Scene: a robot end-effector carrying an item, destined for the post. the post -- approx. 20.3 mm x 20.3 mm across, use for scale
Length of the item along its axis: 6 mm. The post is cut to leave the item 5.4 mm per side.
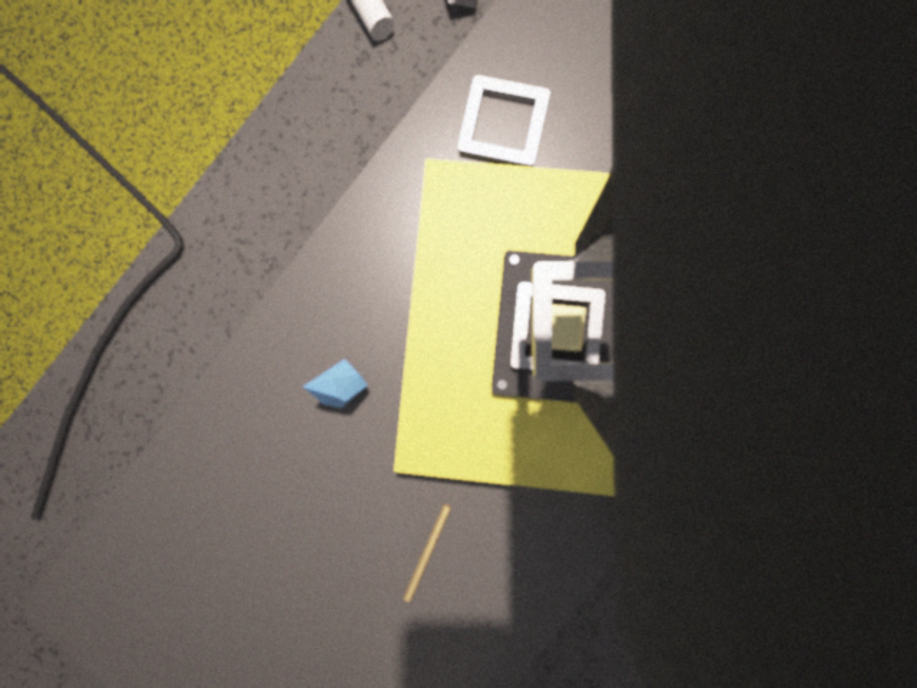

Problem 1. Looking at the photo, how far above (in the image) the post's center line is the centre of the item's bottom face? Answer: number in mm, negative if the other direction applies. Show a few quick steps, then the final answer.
Leading end at (589, 321), post at (563, 327)
Gap along the axis ≈ 41.9 mm
Pushed straight on, it lands at (564, 329)
Its miss has a component of 2.2 px toward the bottom of the picture
Scale that way ≈ 2.11 px/mm
Offset = 2.2 / 2.11 = 1.0 mm
Answer: -1.0

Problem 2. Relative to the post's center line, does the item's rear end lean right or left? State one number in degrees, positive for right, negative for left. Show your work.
Leading end at (589, 321)
10 mm back along its center line: (597, 320)
If it were straight, that would be at (597, 319)
The difference has a component of 0.2 px right
At about 2.89 px/mm, that's 0.2 / 2.89 = 0.1 mm
Its rear end leans asin(0.1 / 10) = 1° that way, so its leading end points left
Answer: 1

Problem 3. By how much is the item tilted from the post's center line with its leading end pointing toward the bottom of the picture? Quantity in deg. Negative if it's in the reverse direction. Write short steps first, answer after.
Leading end at (589, 321)
10 mm back along its center line: (597, 320)
If it were straight, that would be at (597, 319)
The difference has a component of 1.2 px toward the bottom of the picture
At about 2.84 px/mm, that's 1.2 / 2.84 = 0.4 mm
Its rear end leans asin(0.4 / 10) = 2° that way, so its leading end points toward the top of the picture
Answer: -2

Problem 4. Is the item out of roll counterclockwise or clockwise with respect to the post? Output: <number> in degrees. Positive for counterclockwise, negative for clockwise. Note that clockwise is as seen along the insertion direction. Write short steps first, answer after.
Across its leading end, its midline runs from (589, 264) to (590, 379)
Matched to the post, that would run from (595, 264) to (583, 378)
So it's rolled about 6° counterclockwise
Answer: 6
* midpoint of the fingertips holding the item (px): (591, 321)
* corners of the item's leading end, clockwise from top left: (531, 265), (647, 263), (648, 378), (532, 379)
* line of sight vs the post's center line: 13°
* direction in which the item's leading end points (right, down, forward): [0.03, -0.02, 1.00]
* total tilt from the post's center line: 2°
